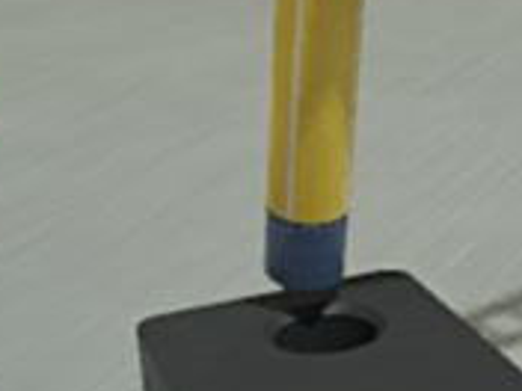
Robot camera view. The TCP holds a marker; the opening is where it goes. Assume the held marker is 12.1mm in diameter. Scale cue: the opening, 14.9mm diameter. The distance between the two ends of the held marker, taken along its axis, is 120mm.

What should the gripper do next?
Tilt the marker's top 7° to the left and 11° away from the viewer, pivoting on its leading end. Shift the marker 2 mm to the right and 11 mm toward the viewer. Then guide it straight in.
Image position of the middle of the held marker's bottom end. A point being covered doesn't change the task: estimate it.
(303, 273)
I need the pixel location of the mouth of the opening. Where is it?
(324, 326)
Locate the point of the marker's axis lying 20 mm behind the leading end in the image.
(310, 152)
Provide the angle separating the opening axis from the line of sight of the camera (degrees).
66
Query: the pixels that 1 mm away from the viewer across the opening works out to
3.0
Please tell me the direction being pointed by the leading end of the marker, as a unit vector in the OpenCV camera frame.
[-0.06, 0.92, 0.39]
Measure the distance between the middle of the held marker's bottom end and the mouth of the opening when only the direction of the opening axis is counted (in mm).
4
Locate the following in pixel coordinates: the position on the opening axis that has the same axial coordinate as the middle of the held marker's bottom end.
(322, 300)
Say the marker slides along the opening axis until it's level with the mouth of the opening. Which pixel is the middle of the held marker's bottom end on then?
(305, 298)
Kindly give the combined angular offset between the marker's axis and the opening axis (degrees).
13
